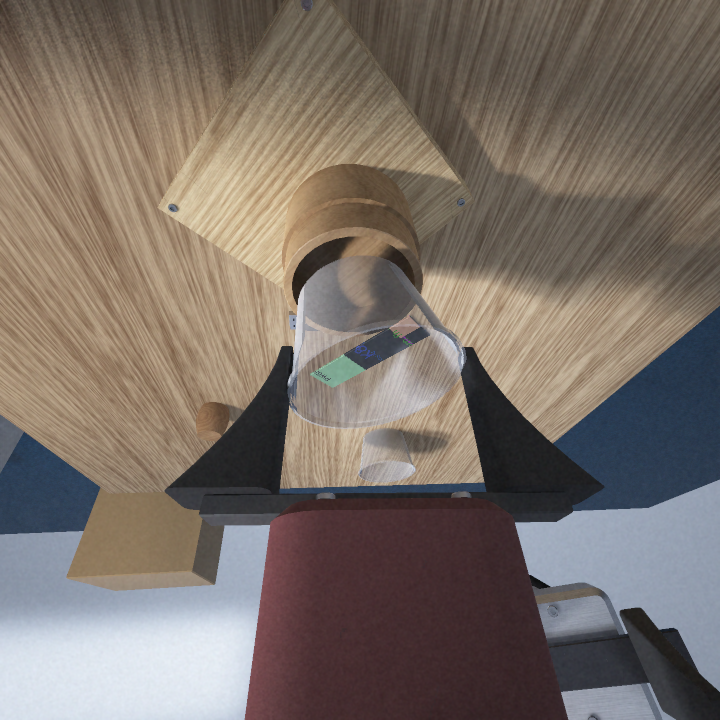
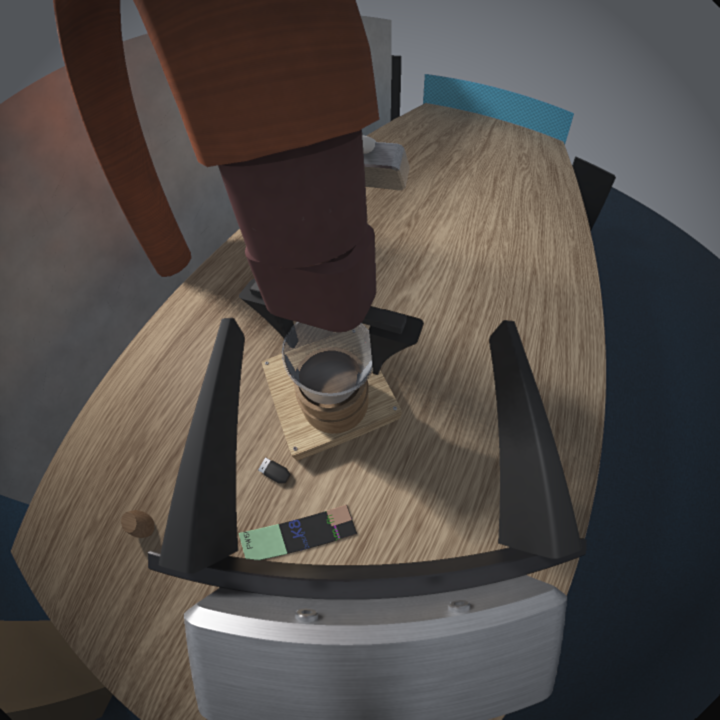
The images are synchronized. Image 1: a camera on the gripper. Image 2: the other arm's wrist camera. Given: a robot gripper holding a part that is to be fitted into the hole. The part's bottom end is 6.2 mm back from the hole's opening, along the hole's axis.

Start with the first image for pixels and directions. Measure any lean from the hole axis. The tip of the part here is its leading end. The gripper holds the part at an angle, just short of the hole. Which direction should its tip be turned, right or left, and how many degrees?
Right, 8 degrees
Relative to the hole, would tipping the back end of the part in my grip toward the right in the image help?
No
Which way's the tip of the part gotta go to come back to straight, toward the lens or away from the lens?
Away
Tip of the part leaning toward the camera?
Yes
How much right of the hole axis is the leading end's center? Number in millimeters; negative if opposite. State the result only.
0
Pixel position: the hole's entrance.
(353, 290)
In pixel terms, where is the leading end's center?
(354, 302)
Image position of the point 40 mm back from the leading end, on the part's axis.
(375, 373)
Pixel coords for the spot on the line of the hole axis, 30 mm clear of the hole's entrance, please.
(357, 339)
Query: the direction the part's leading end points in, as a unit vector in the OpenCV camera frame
[-0.21, -0.79, 0.57]
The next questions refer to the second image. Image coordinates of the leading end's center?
(328, 375)
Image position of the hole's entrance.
(329, 377)
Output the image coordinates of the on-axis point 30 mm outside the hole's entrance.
(325, 359)
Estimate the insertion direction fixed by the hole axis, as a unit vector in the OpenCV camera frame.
[0.03, 0.54, 0.84]
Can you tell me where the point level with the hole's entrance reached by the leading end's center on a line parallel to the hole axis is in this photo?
(328, 379)
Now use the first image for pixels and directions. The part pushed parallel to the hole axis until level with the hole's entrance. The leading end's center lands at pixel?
(353, 293)
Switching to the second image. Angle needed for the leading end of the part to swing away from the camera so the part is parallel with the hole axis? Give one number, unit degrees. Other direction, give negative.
-6
